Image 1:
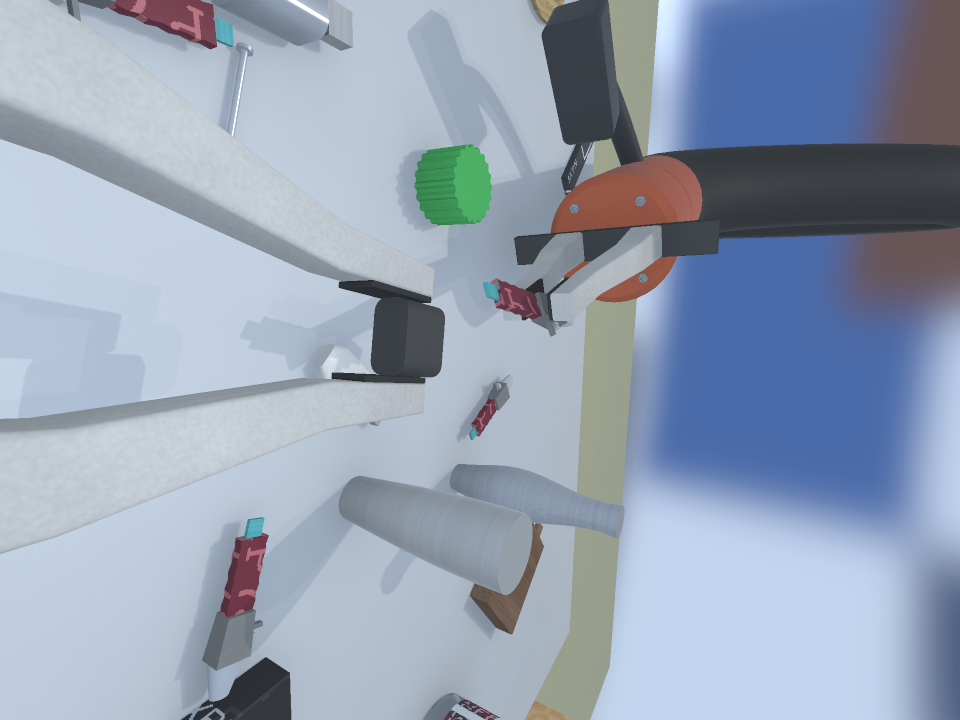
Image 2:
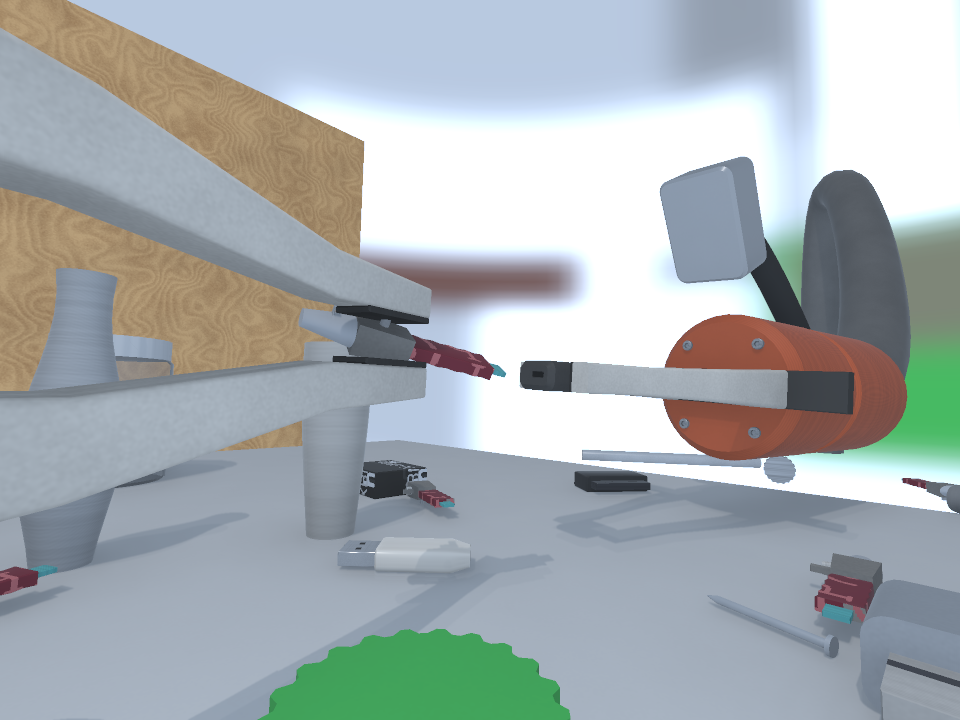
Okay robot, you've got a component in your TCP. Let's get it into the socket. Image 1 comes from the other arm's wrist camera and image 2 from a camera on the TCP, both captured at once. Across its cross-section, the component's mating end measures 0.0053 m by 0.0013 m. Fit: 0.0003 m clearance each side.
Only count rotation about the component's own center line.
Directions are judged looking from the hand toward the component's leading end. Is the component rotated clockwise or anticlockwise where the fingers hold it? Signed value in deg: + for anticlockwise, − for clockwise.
-25
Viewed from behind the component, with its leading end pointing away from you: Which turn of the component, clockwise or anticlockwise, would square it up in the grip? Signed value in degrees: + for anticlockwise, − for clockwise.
25
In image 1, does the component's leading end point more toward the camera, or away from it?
toward
